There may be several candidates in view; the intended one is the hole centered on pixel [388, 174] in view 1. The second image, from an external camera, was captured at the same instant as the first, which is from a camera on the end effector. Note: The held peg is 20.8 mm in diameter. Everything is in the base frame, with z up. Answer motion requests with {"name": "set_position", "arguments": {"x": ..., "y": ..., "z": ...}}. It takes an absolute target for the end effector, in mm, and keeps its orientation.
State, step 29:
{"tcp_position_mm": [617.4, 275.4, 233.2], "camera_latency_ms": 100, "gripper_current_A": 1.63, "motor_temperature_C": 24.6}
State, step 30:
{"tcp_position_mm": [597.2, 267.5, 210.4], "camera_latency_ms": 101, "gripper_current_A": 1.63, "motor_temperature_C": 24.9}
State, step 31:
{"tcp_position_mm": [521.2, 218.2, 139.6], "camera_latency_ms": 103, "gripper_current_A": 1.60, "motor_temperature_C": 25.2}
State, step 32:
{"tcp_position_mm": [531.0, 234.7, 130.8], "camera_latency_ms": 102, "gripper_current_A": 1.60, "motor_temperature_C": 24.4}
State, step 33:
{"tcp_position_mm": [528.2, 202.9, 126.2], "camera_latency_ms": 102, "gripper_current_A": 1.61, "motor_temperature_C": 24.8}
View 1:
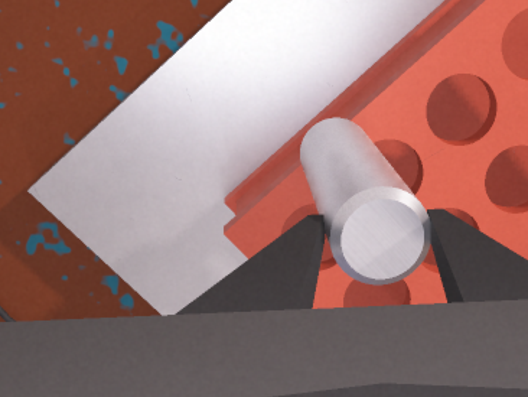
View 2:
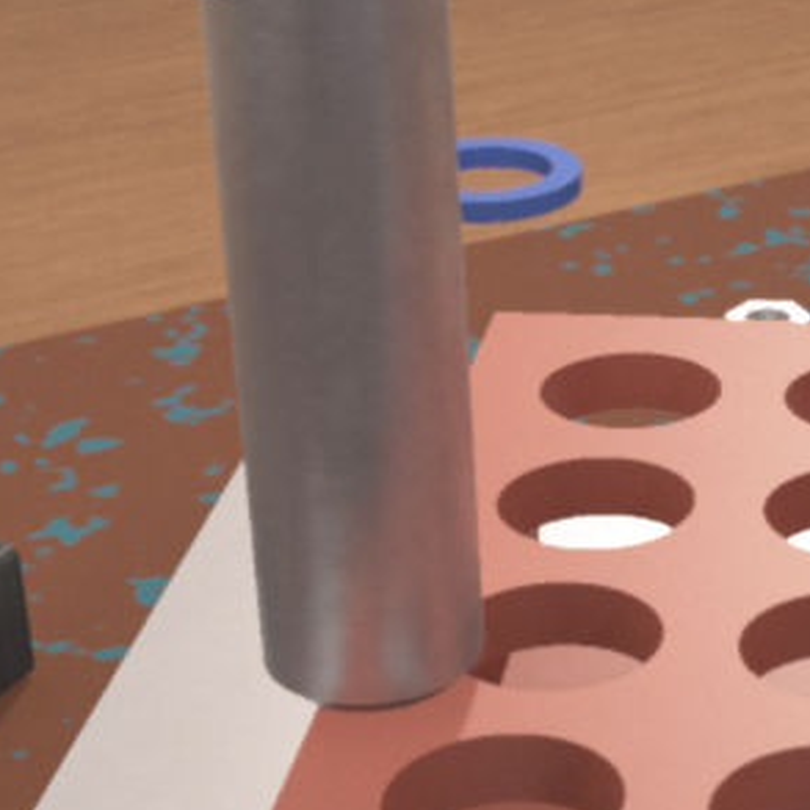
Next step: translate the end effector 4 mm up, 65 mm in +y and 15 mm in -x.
{"name": "set_position", "arguments": {"x": 513.2, "y": 267.9, "z": 130.2}}
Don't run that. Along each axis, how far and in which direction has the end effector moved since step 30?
[-69.0, -64.6, -84.2]
